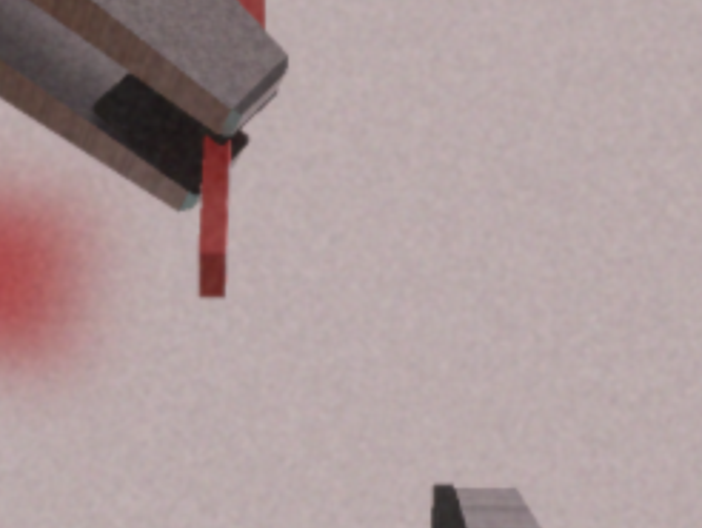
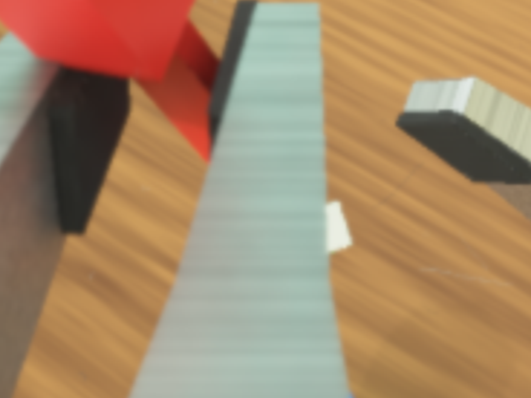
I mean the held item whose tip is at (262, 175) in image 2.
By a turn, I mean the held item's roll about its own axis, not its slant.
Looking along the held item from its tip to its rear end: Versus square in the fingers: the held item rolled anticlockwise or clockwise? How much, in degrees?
16 degrees anticlockwise
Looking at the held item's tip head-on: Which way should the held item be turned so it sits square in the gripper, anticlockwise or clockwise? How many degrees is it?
16 degrees clockwise
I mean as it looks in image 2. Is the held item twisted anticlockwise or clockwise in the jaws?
Clockwise
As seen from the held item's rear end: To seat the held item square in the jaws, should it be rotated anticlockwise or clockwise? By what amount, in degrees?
16 degrees anticlockwise
